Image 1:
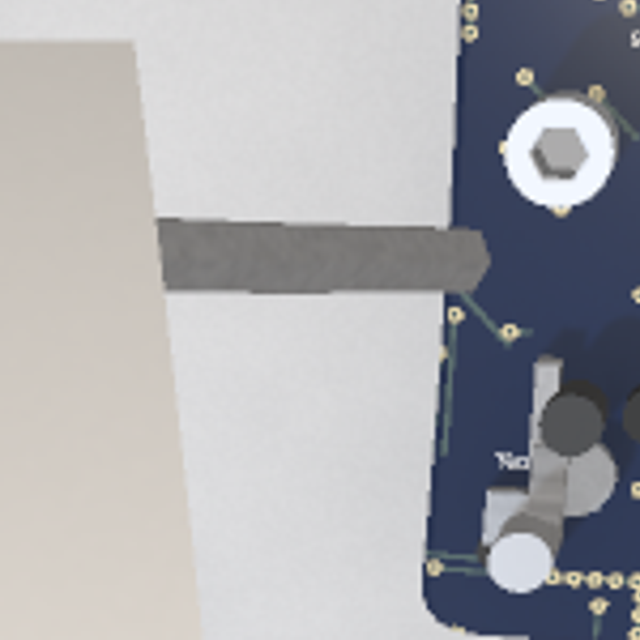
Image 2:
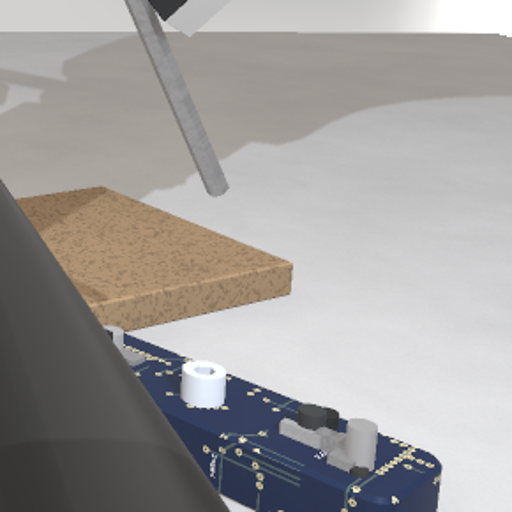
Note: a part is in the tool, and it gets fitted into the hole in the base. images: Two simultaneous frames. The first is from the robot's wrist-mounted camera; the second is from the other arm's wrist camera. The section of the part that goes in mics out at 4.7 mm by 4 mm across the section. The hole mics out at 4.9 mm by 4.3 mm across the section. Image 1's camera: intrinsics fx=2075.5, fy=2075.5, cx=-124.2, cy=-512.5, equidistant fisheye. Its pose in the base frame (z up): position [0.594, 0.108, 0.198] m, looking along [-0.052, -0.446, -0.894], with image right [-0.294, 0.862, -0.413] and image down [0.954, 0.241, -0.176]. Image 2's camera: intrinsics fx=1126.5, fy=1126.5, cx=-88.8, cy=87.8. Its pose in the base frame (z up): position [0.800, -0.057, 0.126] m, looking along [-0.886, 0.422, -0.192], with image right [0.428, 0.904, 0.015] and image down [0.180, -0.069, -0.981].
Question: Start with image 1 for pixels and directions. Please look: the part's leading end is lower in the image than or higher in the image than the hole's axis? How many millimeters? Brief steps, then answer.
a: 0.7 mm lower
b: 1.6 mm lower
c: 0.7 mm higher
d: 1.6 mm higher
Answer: Tip at [465, 259], hole at [559, 153]
Gap along the axis ≈ 40.9 mm
Pushed straight in, it lands at [535, 172]
Its miss has a component of 18.8 px toward the bottom of the picture
Scale that way ≈ 11.65 px/mm
Offset = 18.8 / 11.65 = 1.6 mm
Answer: b
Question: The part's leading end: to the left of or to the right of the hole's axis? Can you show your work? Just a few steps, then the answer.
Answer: Tip at [465, 259], hole at [559, 153]
Gap along the axis ≈ 40.9 mm
Pushed straight in, it lands at [535, 172]
Its miss has a component of 24.0 px left
Scale that way ≈ 11.7 px/mm
Offset = 24.0 / 11.7 = 2.1 mm
Answer: Left
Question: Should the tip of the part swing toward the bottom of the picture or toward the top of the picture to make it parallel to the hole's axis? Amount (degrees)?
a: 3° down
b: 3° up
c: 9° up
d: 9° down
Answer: c
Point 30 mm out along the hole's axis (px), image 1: [516, 209]
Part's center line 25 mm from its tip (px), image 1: [201, 255]
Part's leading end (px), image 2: [218, 191]
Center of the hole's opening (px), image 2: [204, 369]
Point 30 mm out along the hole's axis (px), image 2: [213, 237]
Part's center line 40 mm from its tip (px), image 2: [150, 30]
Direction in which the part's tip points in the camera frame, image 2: [0.44, 0.81, 0.39]
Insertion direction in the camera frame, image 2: [-0.02, 0.98, 0.19]
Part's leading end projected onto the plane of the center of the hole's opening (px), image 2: [205, 375]
